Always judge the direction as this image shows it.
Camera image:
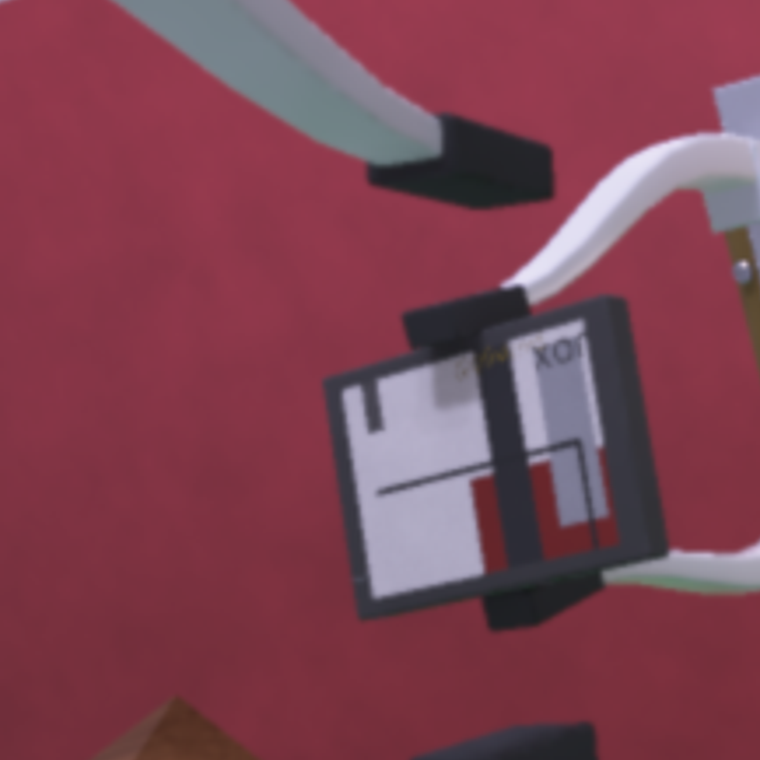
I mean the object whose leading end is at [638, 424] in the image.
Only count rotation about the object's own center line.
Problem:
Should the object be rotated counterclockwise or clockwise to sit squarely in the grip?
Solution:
Counterclockwise
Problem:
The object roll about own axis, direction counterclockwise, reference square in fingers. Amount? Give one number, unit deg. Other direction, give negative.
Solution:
-14
